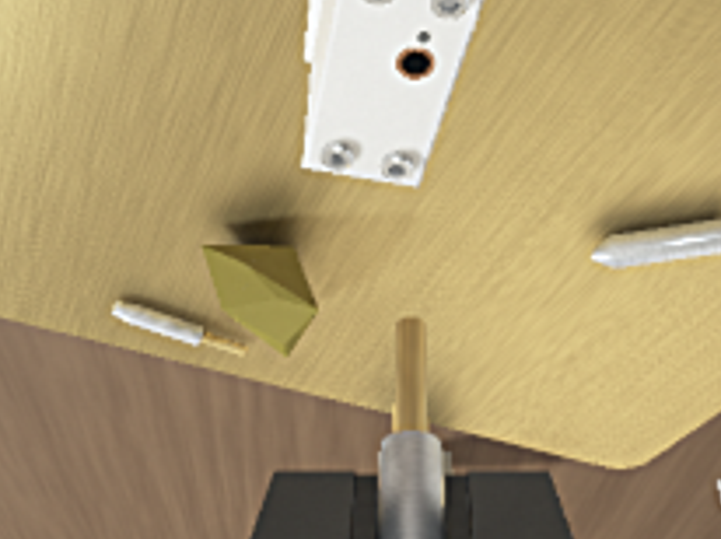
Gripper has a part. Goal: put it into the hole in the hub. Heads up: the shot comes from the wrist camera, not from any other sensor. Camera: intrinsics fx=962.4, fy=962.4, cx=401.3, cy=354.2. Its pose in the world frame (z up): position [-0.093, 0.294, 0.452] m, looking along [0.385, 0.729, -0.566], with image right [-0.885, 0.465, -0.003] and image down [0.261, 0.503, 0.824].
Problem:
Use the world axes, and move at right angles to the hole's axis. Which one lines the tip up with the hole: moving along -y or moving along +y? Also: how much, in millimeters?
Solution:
1 mm +y

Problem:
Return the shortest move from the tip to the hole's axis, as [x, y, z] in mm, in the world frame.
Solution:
[-0.5, 0.8, 0.0]

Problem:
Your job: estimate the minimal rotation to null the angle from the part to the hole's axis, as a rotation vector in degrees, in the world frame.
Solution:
[0, 0, 0]

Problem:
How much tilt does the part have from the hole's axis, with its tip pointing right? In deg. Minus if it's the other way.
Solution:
0

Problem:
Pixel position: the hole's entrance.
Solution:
x=415, y=63

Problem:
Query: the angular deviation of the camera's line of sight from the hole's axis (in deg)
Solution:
39

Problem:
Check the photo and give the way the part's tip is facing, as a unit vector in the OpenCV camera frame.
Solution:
[0.00, -0.82, 0.57]

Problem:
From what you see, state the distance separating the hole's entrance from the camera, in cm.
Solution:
15.9 cm

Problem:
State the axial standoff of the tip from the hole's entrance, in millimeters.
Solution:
51

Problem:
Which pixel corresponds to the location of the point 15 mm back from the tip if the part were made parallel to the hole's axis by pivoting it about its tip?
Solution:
x=411, y=423

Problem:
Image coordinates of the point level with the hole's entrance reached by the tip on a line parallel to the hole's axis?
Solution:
x=410, y=61
